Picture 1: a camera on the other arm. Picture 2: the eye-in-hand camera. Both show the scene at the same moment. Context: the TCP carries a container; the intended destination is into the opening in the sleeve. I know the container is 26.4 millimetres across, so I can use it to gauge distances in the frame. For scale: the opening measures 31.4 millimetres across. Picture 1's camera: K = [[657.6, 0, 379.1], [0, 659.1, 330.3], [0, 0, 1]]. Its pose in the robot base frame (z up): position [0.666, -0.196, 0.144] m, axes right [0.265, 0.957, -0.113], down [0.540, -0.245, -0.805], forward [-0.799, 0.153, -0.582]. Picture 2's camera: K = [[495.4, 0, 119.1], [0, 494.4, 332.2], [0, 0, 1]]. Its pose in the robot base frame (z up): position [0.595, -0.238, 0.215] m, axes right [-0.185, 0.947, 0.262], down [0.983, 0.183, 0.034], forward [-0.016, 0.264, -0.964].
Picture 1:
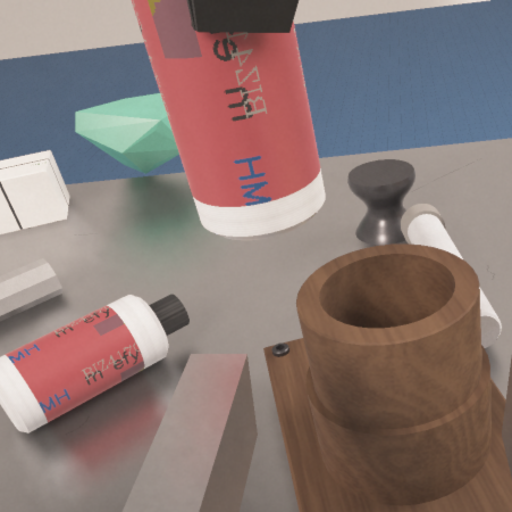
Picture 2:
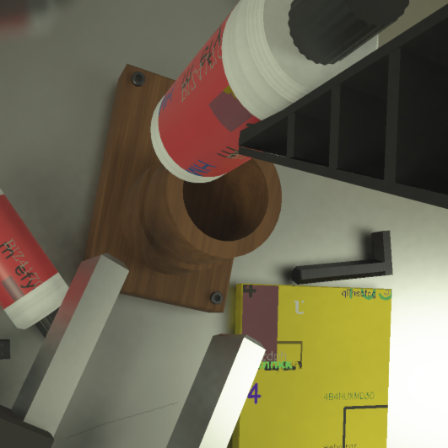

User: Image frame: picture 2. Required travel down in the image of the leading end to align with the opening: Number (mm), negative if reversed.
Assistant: 9.2

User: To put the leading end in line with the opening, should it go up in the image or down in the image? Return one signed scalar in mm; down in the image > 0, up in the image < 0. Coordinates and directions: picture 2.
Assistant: 9.2

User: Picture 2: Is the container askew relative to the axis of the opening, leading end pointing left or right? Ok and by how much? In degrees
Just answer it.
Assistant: 1° right

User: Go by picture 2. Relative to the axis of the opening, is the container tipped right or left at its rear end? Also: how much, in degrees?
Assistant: 1° left

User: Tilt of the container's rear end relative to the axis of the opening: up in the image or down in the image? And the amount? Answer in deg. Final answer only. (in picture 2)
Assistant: 0°

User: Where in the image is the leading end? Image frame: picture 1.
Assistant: [265, 214]

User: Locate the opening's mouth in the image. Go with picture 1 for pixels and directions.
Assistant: [386, 287]

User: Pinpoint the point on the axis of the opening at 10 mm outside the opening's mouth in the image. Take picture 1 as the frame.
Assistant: [381, 249]

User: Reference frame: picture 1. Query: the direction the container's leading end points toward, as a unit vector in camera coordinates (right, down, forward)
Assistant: [0.12, 0.80, 0.59]

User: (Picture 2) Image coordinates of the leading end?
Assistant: [193, 136]

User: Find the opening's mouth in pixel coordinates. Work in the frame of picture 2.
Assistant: [226, 193]

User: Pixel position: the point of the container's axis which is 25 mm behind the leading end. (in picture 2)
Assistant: [236, 99]

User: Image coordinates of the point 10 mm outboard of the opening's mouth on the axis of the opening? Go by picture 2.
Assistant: [241, 186]

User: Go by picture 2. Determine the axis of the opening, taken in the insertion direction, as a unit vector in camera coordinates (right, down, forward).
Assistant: [-0.26, -0.03, 0.96]

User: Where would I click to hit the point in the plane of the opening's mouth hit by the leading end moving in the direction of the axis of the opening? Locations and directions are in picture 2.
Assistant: [165, 160]

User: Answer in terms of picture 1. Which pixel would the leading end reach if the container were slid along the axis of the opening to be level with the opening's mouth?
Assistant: [285, 301]
